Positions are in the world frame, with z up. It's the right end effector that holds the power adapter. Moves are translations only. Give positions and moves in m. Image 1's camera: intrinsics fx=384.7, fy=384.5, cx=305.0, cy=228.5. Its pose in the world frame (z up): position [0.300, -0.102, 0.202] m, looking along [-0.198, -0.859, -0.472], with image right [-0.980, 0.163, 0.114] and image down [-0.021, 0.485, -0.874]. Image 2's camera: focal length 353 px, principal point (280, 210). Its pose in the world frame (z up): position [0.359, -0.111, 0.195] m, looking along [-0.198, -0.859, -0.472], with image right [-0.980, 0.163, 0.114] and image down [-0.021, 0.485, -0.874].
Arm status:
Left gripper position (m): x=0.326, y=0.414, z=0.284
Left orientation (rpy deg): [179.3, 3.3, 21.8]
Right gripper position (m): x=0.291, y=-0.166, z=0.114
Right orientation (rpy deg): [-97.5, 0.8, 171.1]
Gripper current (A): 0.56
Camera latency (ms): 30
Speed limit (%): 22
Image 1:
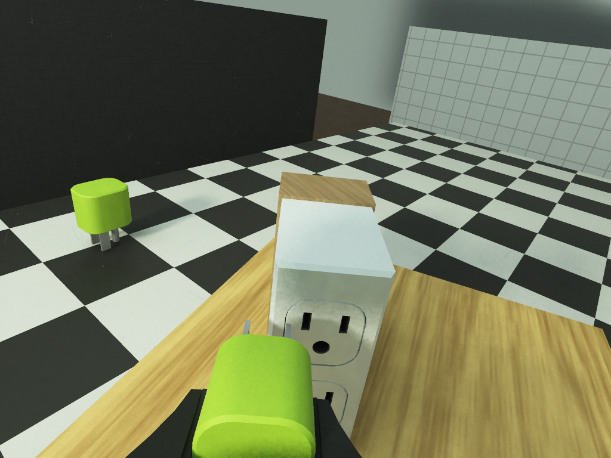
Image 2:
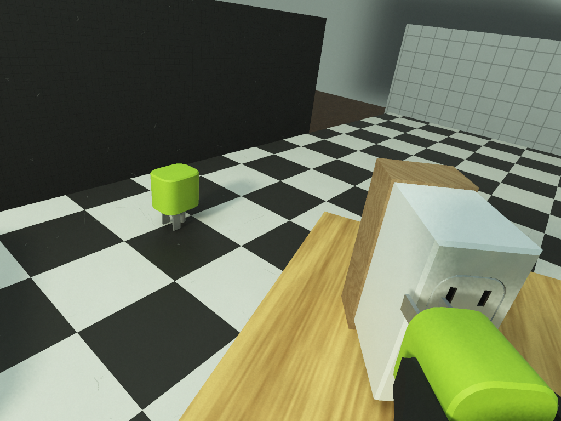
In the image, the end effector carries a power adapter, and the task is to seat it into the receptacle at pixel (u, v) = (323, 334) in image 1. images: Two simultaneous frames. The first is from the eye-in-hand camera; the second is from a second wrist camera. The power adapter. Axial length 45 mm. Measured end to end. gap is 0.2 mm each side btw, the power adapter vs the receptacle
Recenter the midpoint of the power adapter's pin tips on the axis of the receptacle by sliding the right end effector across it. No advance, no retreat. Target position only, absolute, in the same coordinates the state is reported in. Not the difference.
x=0.272, y=-0.163, z=0.114

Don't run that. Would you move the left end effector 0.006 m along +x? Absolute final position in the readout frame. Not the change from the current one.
x=0.332, y=0.414, z=0.284
